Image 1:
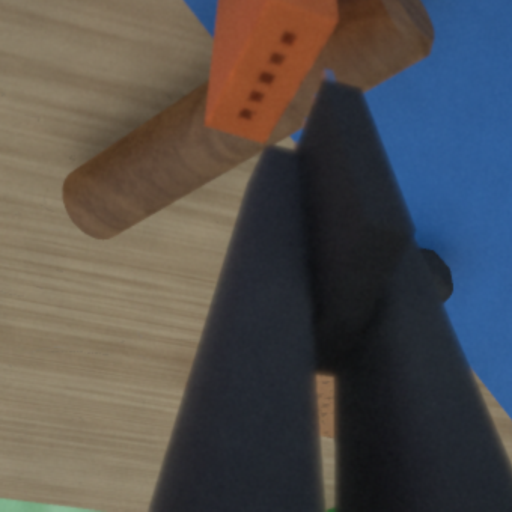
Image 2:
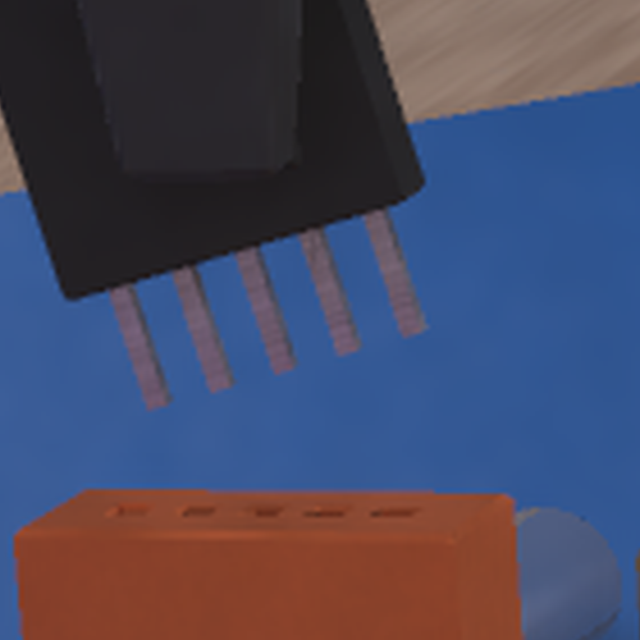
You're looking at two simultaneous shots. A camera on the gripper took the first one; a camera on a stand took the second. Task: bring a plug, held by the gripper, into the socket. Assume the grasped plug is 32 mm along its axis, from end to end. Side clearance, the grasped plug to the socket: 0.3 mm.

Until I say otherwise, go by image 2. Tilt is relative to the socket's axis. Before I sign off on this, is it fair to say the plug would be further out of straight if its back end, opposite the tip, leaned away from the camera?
Yes

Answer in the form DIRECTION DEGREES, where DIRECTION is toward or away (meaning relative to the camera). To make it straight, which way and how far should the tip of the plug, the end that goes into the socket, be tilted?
away 4.9

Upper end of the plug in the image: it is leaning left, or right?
left

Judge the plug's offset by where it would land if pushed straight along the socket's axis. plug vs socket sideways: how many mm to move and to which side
2 mm, left

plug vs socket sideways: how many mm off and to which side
2 mm, right

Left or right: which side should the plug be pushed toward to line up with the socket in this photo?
left

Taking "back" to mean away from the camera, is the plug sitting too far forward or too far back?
too far back

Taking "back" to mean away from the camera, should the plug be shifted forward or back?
forward
